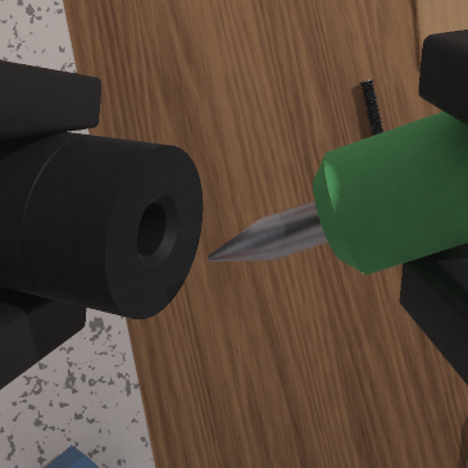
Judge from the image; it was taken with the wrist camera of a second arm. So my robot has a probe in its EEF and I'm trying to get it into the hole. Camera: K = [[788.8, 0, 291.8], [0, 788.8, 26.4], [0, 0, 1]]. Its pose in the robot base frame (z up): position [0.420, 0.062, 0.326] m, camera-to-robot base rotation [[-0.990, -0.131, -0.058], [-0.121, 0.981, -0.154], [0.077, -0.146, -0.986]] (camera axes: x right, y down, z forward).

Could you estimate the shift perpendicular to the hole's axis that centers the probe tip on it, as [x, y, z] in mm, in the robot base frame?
[0.1, -1.8, 0.2]
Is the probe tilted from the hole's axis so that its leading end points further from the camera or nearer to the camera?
Nearer
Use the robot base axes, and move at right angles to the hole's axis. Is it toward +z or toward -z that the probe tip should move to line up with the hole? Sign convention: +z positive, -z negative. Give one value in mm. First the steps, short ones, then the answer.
Move toward the bottom of the picture ≈ -1.8 mm, along [0.07, 0.99, 0.13]
Move further from the camera ≈ -0.5 mm, along [-0.47, 0.15, -0.87]
z: -1.8 × 0.13 + -0.5 × -0.87 = 0.2 mm
Final answer: 0.2
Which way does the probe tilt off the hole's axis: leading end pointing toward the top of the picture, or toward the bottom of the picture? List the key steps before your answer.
Leading end at [209, 258]
20 mm back along its center line: [393, 196]
If it were straight, that would be at [397, 295]
The difference has a component of 97.1 px toward the top of the picture
At about 10.84 px/mm, that's 97.1 / 10.84 = 9.0 mm
Its back end leans asin(9.0 / 20) = 27° that way, so its leading end points toward the bottom of the picture
Final answer: Down
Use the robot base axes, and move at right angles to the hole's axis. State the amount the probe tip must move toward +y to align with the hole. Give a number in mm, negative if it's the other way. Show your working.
Move toward the bottom of the picture ≈ -1.8 mm, along [0.07, 0.99, 0.13]
Move further from the camera ≈ -0.5 mm, along [-0.47, 0.15, -0.87]
y: -1.8 × 0.99 + -0.5 × 0.15 = -1.9 mm
Final answer: -1.9
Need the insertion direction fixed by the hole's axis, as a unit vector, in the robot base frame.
[0.88, 0.00, -0.47]
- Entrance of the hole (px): [158, 230]
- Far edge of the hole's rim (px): [172, 233]
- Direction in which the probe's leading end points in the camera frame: [-0.92, 0.35, 0.17]
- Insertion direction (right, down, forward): [-0.91, -0.05, 0.42]
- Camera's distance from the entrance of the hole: 8.7 cm
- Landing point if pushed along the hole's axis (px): [157, 248]
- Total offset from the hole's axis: 1.9 mm
